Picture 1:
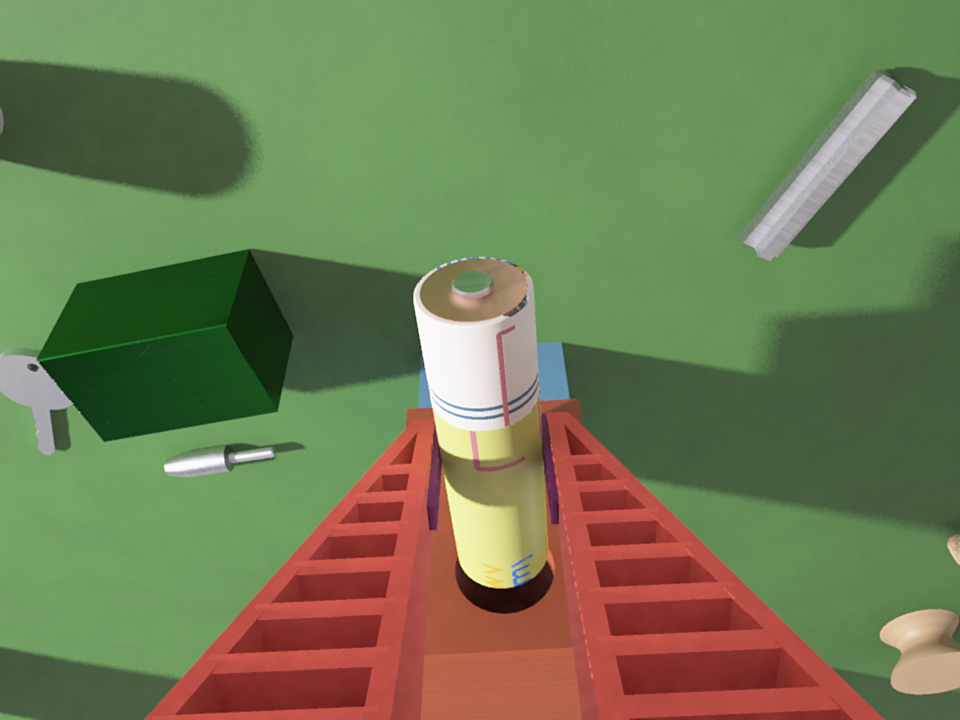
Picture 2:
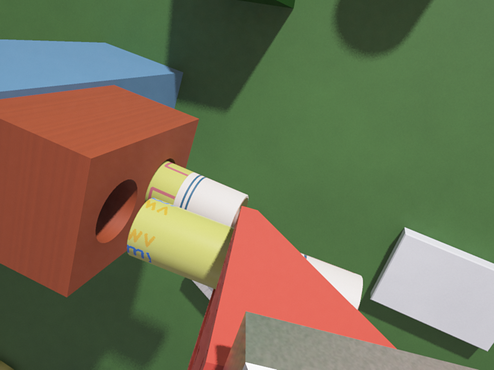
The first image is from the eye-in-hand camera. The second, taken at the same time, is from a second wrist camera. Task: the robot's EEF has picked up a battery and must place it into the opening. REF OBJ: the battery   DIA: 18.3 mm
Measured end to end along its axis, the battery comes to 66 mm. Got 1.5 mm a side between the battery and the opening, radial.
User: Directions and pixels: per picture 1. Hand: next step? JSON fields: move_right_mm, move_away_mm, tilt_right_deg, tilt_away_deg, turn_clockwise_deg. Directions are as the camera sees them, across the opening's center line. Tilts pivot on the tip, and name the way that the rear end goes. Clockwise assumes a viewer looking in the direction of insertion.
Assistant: {"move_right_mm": 0.0, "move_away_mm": 1.9, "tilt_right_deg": 2, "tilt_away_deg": -4, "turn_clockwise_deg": 0}
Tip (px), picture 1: [503, 550]
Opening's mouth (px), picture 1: [504, 568]
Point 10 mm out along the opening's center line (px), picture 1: [502, 541]
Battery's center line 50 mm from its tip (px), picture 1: [481, 363]
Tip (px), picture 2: [141, 226]
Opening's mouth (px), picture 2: [117, 211]
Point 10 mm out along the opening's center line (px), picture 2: [146, 224]
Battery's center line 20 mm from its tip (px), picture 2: [203, 249]
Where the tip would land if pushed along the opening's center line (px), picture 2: [114, 213]
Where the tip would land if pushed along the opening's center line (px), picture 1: [505, 576]
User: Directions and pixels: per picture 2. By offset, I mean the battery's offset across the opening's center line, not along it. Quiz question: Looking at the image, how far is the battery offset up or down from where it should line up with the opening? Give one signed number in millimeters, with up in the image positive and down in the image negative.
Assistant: -1.1 mm
